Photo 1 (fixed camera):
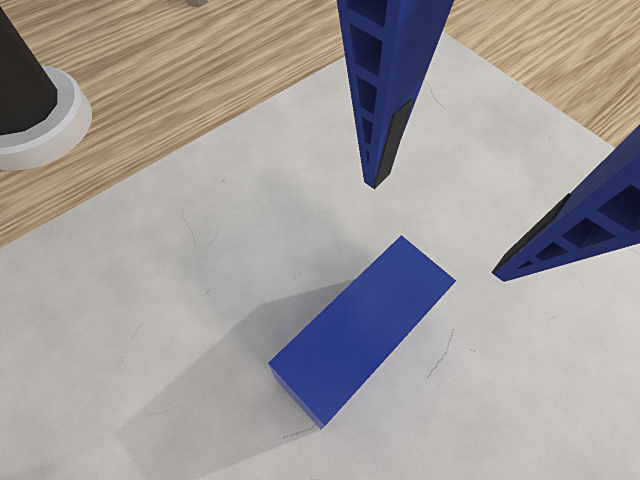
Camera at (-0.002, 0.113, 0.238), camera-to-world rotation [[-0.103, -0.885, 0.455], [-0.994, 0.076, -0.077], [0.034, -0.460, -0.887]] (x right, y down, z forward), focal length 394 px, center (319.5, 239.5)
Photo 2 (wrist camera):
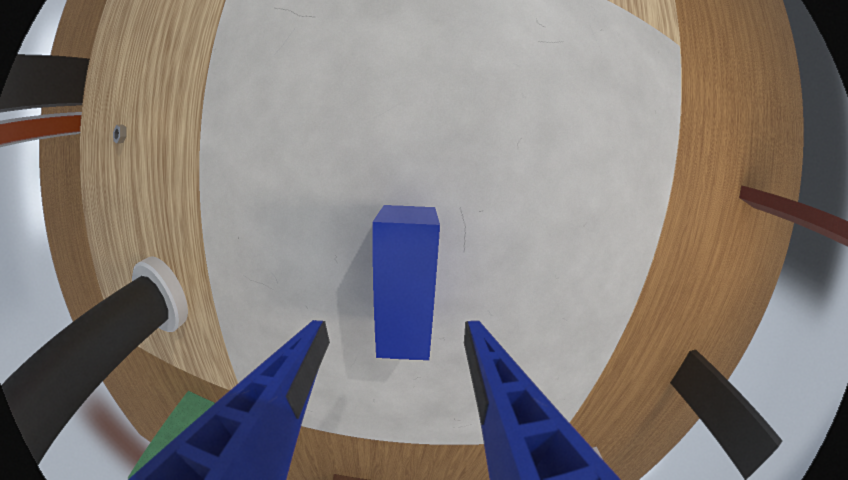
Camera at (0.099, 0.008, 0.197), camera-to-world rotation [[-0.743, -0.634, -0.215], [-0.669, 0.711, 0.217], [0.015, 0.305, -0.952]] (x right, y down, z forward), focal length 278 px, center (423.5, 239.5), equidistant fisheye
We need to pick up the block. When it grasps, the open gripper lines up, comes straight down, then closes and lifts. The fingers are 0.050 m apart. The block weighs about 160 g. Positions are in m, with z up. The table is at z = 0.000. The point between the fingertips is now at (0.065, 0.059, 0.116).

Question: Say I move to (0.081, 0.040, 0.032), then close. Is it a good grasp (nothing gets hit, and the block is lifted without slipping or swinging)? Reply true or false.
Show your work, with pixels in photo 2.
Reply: Open fingertips: (364, 214) and (446, 212)
Their height above the table: 0.032 m
Way in: clear.
The fingers overlap it by 0.018 m from their tips.
Width at the pads: 0.036 m
Once gripped, the pads press on it head-on.
Weight: about 160 g
Center of mass: (405, 282), 0.048 m horizontally from the middle of where it's gripped
The pads can hold that.
Answer: true

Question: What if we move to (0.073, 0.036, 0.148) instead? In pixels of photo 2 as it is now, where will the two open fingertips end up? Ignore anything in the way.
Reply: (313, 338) and (531, 334)

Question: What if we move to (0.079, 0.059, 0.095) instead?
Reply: (316, 283) and (433, 284)
